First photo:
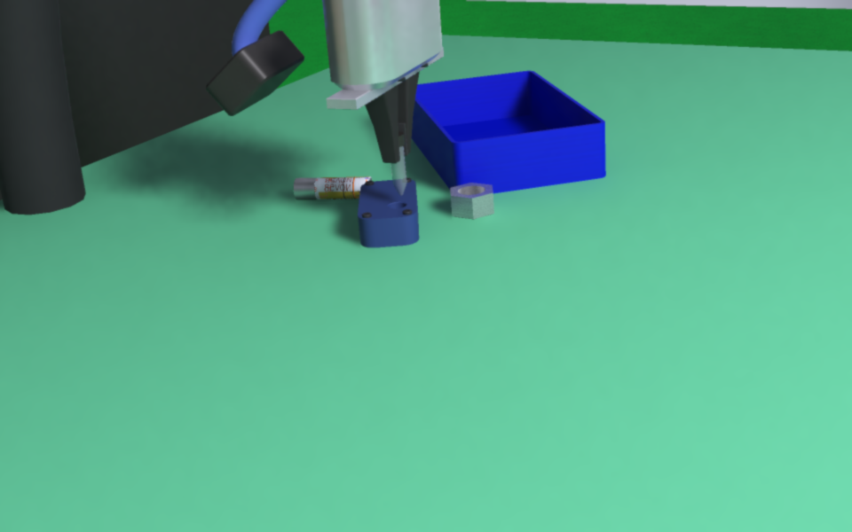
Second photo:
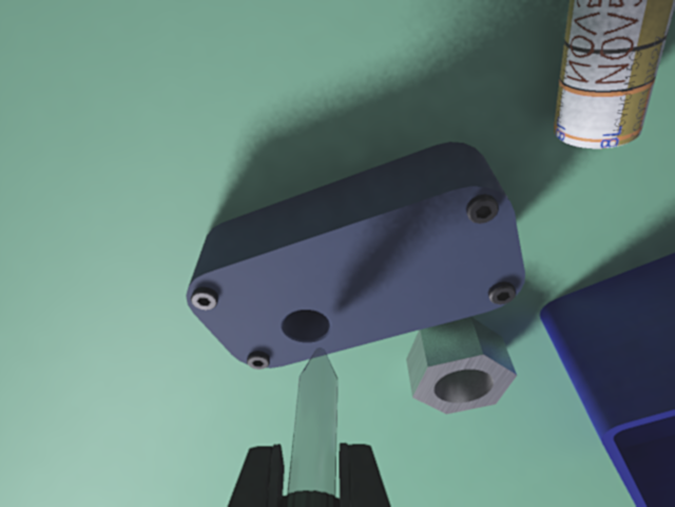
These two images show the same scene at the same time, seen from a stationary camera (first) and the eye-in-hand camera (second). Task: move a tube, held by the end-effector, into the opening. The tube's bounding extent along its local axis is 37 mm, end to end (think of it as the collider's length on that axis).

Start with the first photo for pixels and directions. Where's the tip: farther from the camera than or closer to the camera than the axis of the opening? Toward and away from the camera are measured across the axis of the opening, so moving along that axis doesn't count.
farther

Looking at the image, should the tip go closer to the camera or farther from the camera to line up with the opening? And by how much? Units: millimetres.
closer, 2 mm
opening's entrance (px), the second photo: (306, 326)
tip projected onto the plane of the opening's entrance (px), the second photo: (320, 331)
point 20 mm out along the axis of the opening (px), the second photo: (302, 407)
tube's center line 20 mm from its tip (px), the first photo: (397, 162)
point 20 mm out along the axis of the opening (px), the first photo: (394, 172)
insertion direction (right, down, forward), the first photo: [0.08, 0.92, 0.38]
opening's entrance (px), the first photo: (397, 205)

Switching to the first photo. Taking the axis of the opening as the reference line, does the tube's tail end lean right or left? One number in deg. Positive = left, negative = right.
0

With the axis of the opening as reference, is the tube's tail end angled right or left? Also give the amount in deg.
0°
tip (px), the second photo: (320, 350)

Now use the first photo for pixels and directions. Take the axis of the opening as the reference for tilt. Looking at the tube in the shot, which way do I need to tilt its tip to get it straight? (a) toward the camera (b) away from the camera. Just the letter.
a
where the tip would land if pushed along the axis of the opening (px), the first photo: (401, 203)

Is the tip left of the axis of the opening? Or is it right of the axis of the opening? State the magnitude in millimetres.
right, 3 mm
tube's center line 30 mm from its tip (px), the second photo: (311, 497)
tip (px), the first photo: (401, 194)

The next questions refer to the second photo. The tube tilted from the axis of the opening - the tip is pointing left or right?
right

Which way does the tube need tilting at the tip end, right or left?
Left
